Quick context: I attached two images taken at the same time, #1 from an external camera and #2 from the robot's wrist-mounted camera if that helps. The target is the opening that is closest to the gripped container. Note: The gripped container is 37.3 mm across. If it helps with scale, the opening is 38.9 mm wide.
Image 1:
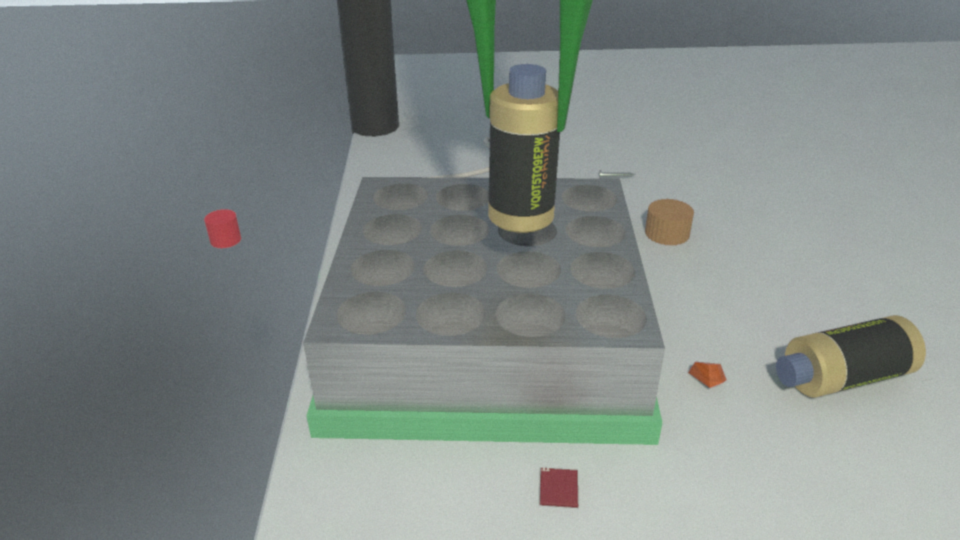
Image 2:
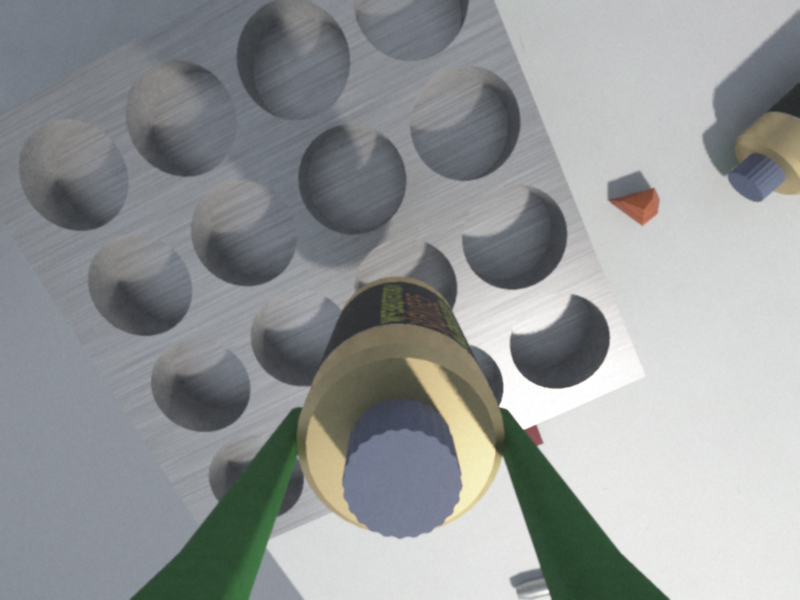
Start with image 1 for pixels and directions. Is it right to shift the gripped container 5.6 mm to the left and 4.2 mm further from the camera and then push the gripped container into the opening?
Not yet. That move goes the wrong way. Move the gripped container 5.6 mm to the right and 4.2 mm further from the camera. Then push it straight in.
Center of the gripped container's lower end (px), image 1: (520, 217)
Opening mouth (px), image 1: (528, 268)
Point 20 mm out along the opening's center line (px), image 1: (529, 240)
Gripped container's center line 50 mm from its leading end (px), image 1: (524, 135)
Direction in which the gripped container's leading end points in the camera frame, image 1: [-0.01, 0.82, 0.57]
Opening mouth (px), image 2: (405, 289)
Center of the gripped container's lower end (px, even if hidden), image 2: (396, 334)
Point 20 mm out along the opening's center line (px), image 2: (406, 302)
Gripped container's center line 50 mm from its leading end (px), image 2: (399, 396)
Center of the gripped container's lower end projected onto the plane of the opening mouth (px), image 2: (396, 305)
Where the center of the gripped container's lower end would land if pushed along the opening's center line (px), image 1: (519, 272)
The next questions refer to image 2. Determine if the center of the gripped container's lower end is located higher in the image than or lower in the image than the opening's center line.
Lower
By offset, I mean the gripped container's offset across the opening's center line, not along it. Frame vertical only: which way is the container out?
Toward the bottom
